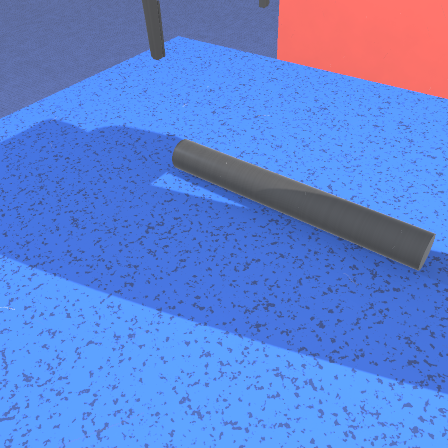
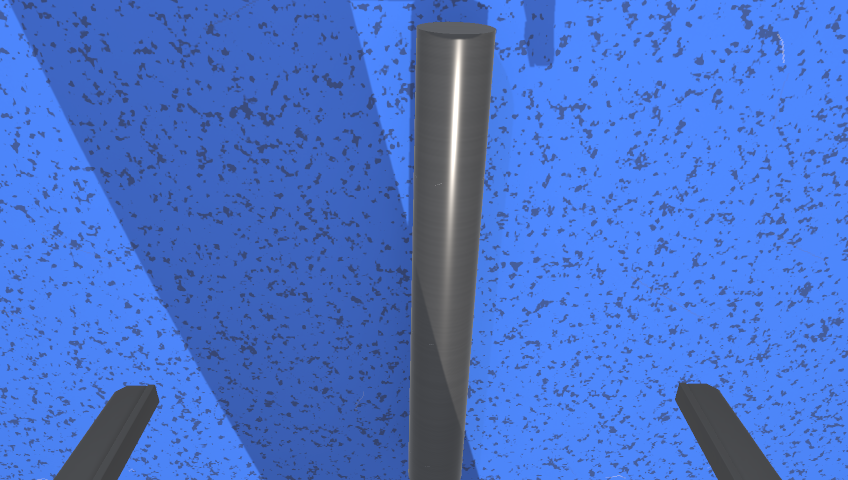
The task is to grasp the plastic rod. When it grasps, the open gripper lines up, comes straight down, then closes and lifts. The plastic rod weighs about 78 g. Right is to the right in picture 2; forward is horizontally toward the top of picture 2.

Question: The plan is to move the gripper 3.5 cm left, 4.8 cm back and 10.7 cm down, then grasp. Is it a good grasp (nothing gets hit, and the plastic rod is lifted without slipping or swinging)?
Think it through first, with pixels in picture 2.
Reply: Open fingertips: [198, 293] and [451, 292]
Their height above the table: 1.2 cm
Way in: a finger hits the plastic rod at [453, 305].
Answer: No

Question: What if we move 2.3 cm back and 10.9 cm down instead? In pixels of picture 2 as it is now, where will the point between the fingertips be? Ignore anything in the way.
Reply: [418, 231]

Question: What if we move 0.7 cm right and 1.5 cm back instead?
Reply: [456, 448]
